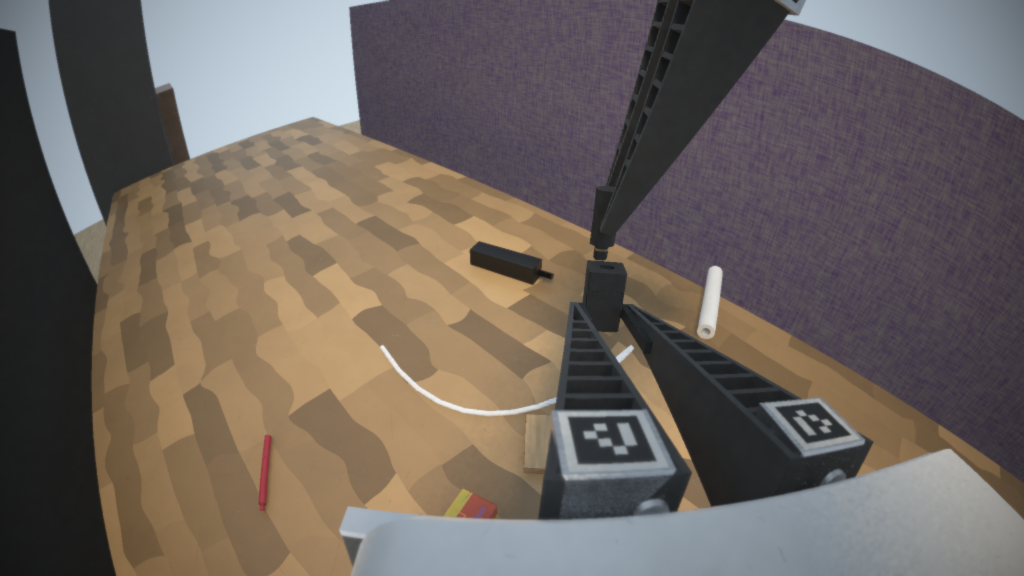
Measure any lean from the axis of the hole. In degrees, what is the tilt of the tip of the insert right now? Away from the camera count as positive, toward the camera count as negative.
+12°

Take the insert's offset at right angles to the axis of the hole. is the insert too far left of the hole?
yes

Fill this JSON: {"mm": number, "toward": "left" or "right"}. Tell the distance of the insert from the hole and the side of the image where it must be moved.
{"mm": 3, "toward": "right"}

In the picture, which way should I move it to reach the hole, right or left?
right

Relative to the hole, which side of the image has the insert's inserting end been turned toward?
Left

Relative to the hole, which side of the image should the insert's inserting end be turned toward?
Right
